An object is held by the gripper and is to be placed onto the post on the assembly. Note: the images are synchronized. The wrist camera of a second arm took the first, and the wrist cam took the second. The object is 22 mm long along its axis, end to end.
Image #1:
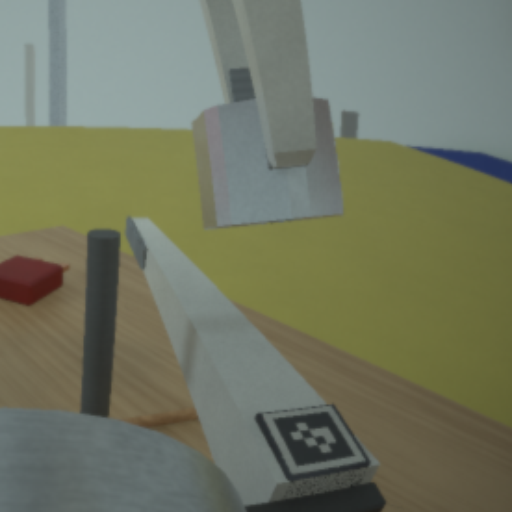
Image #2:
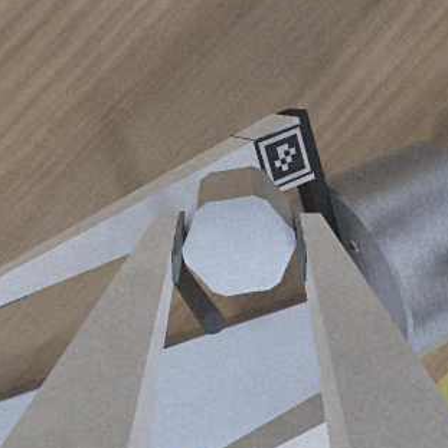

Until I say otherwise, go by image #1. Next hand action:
Swing the object's back end 10° right and 17° toward the camera, pivoting on its leading end. Shift the object 34.2 mm left and 4.6 mm away from the camera. Then slide it straight on.

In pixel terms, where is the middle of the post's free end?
(104, 233)

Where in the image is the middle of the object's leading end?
(273, 222)

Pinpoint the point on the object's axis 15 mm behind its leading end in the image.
(264, 145)

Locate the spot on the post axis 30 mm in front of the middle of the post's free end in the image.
(106, 88)

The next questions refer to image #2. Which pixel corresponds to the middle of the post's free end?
(213, 323)

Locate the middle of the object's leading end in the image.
(239, 212)

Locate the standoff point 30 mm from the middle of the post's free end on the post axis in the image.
(244, 367)

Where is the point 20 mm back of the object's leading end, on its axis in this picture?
(239, 244)

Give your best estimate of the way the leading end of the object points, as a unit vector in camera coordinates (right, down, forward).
[0.00, -0.40, 0.92]

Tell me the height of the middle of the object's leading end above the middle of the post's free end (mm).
6.1 mm

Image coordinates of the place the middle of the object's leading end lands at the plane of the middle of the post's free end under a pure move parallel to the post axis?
(232, 207)

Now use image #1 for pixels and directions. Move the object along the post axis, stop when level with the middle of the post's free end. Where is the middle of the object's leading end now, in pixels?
(270, 253)
